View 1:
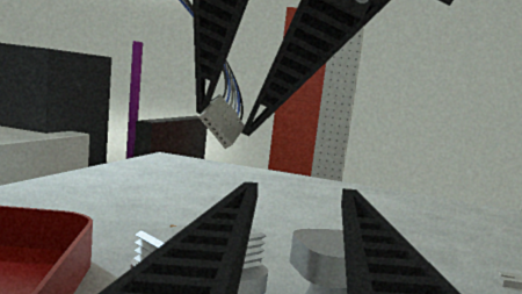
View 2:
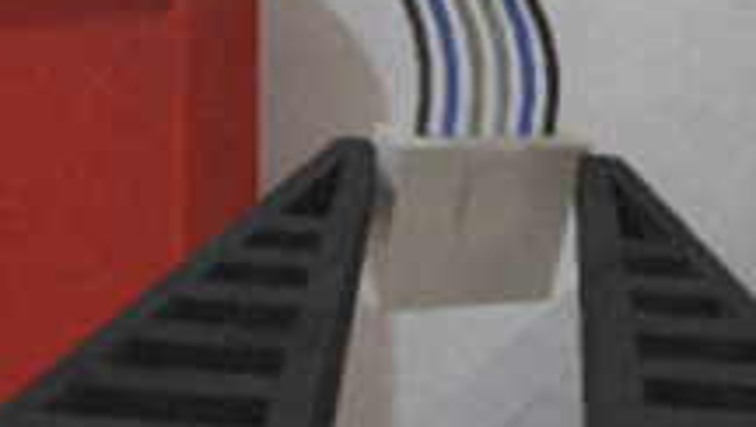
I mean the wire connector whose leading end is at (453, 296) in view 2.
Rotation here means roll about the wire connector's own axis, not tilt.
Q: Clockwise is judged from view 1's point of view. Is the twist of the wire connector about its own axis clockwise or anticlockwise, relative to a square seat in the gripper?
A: Clockwise
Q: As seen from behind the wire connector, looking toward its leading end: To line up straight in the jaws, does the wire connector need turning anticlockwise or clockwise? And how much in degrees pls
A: 29 deg clockwise
